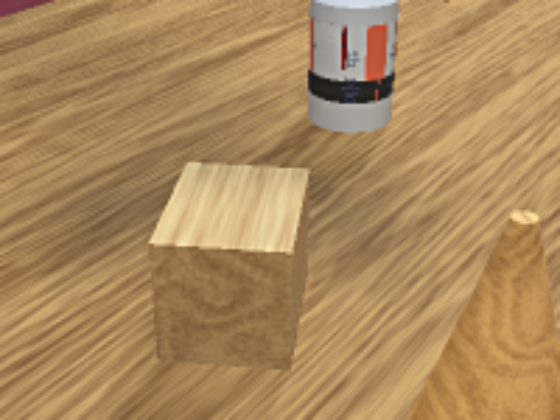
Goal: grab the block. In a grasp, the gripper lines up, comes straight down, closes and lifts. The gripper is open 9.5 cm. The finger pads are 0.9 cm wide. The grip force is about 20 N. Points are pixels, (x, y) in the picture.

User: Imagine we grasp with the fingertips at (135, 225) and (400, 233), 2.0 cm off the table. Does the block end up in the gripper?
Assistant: Yes
